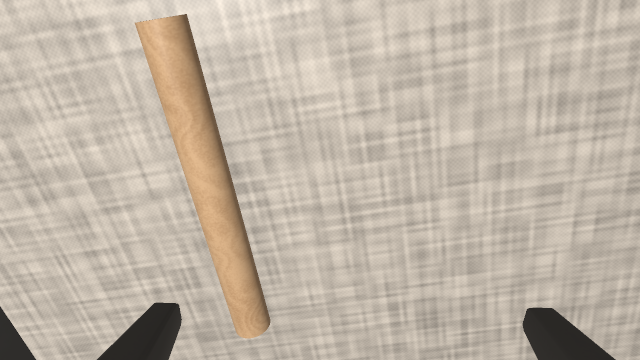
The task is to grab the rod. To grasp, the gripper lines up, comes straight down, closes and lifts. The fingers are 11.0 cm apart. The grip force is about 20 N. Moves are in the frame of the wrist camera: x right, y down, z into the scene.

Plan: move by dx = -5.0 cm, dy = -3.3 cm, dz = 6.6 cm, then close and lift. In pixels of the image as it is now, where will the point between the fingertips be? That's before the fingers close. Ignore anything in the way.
(237, 201)

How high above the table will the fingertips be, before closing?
0.8 cm

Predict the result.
It's held firmly, and lifts cleanly.
